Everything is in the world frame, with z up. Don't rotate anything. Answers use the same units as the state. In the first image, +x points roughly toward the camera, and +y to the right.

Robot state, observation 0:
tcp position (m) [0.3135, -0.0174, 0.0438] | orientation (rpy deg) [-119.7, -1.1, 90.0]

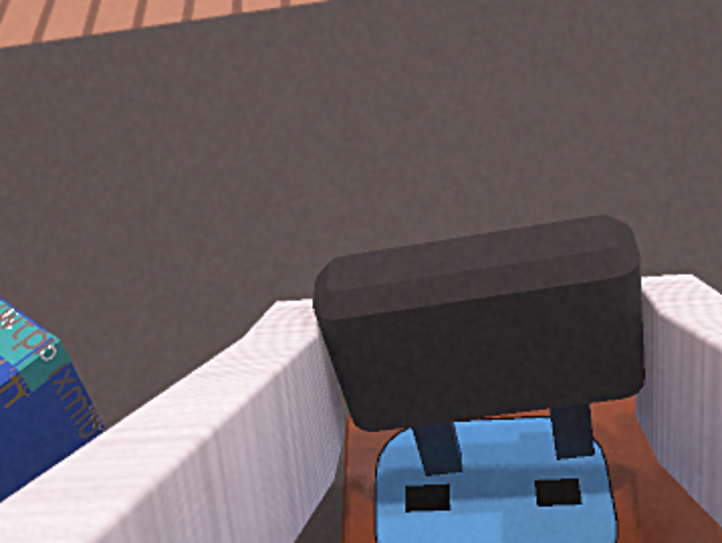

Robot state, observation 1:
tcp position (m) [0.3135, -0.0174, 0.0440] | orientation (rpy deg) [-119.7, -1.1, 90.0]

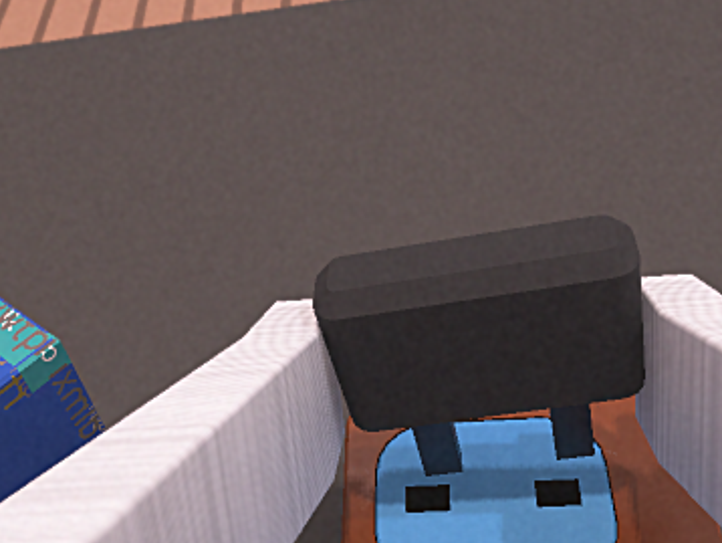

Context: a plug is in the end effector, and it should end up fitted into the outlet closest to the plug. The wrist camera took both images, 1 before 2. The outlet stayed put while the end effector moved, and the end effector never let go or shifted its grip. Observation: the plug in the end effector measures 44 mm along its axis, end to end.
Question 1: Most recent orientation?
[-119.7, -1.1, 90.0]
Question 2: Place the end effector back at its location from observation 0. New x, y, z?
[0.3135, -0.0174, 0.0438]
